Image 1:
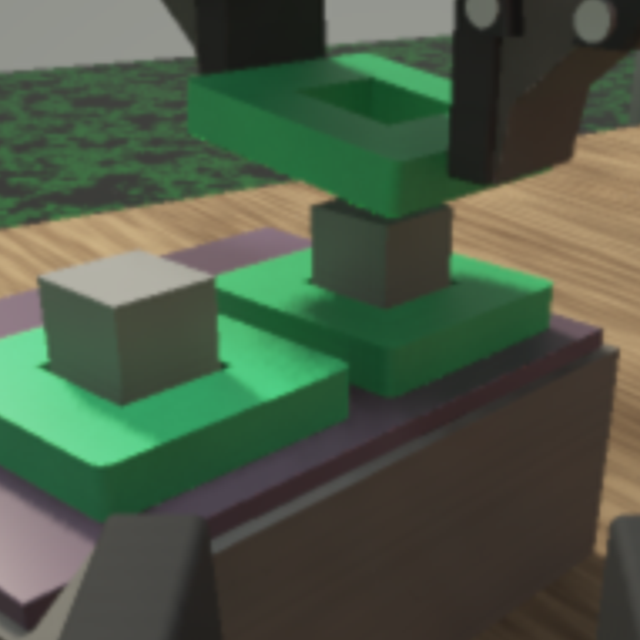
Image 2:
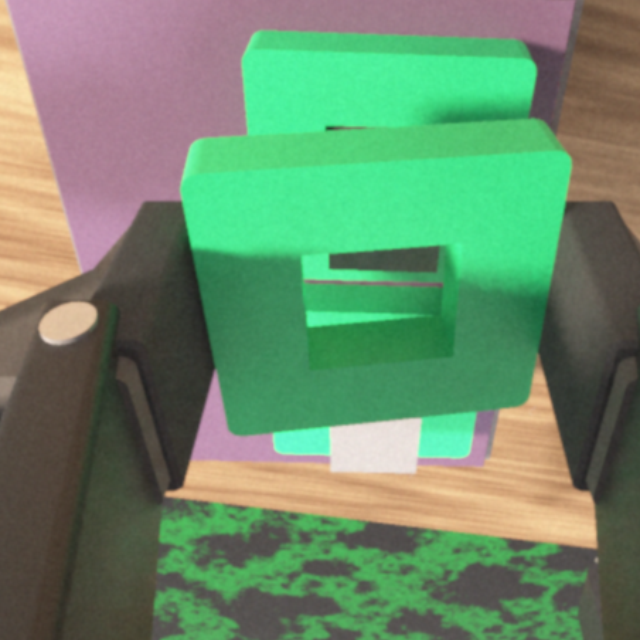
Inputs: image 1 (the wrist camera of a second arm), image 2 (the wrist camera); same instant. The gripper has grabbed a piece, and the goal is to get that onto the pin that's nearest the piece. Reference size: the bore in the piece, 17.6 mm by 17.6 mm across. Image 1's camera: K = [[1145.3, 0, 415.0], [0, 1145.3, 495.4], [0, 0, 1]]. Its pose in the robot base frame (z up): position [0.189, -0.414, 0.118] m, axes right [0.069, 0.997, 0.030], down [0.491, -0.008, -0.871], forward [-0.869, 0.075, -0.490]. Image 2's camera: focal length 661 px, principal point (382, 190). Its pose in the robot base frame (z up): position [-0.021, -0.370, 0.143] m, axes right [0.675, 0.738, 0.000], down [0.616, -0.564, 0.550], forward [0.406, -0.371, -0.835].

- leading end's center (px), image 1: (374, 151)
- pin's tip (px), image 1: (382, 205)
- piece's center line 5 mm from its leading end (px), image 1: (378, 117)
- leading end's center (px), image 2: (374, 268)
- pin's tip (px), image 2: (384, 227)
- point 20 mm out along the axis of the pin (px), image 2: (385, 337)
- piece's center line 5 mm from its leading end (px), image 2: (379, 295)
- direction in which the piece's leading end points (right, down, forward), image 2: [-0.12, -0.54, 0.83]
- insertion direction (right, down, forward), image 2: [0.00, -0.55, 0.84]
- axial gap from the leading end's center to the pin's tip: 0.0078 m
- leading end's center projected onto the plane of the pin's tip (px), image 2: (375, 230)
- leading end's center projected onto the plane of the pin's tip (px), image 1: (373, 204)

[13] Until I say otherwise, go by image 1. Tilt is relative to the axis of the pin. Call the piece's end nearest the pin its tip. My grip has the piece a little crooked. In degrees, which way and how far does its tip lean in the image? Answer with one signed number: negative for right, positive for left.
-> 6°

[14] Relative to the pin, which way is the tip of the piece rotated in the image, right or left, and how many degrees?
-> Left, 6 degrees

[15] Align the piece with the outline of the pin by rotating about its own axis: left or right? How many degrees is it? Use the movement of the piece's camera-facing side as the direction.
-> 2 degrees left

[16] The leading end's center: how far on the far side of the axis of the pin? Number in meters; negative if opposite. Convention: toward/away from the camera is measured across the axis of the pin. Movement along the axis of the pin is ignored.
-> 0.0004

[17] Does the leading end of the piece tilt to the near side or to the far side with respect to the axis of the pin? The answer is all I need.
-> far side

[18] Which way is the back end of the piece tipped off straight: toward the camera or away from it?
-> The back end is tipped toward the camera.

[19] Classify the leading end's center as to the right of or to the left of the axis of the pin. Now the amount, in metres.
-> 0.0013 m left

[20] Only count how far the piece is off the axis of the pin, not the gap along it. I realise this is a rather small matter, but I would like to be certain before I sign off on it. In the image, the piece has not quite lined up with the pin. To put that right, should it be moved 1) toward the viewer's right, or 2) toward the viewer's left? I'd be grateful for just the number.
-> 1
